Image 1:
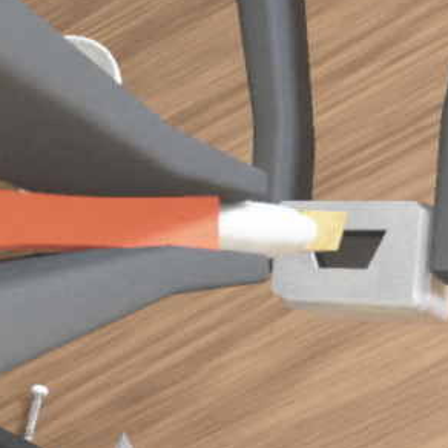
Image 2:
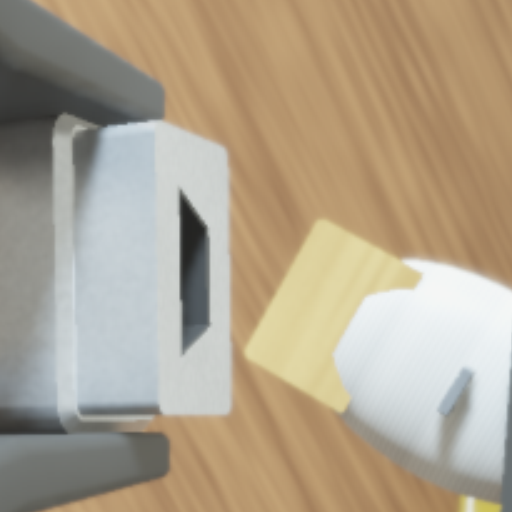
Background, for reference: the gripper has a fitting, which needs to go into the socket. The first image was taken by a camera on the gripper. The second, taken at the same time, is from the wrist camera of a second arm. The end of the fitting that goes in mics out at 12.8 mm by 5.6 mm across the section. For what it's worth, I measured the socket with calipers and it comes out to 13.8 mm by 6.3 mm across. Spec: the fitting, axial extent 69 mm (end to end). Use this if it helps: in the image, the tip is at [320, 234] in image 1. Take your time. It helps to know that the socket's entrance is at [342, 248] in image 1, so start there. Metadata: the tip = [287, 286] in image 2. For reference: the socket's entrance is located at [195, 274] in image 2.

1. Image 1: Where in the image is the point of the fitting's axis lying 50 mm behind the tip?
[39, 223]

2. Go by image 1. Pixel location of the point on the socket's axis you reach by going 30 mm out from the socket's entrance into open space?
[292, 216]

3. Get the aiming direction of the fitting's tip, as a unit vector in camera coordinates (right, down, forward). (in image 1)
[0.84, -0.04, 0.55]

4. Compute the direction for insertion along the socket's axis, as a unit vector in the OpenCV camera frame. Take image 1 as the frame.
[0.42, 0.05, 0.91]

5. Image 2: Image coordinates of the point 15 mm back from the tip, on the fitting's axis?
[448, 377]

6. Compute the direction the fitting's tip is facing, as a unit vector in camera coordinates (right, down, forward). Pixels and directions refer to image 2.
[-0.80, -0.52, 0.30]

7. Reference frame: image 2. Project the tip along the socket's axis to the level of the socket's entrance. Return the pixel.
[190, 292]

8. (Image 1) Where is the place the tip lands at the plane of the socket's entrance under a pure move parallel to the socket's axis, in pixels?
[333, 242]

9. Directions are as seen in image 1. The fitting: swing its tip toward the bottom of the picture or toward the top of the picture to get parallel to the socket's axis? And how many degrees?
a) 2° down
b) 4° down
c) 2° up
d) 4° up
b

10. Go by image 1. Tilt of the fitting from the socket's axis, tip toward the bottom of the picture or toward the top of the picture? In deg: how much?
up, 4°

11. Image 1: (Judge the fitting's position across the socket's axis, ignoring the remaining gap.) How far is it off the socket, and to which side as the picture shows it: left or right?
1.5 mm to the left

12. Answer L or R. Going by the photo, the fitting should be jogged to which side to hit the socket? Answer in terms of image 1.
R

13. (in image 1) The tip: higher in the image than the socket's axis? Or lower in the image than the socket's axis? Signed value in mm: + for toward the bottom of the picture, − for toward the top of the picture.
-1.2

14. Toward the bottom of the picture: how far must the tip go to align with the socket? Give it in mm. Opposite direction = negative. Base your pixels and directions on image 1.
+1.2

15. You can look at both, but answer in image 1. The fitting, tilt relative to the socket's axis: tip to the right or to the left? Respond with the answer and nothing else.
right

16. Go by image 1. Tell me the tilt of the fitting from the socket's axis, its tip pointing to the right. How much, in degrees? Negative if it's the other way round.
+32

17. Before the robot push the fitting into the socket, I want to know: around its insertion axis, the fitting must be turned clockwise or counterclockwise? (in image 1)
Clockwise

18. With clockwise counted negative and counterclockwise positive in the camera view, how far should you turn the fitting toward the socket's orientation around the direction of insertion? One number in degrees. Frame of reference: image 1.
-3°

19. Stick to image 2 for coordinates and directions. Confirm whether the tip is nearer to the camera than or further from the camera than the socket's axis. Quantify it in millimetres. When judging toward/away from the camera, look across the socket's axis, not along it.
nearer, 1.2 mm

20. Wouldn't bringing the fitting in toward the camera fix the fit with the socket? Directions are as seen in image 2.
No
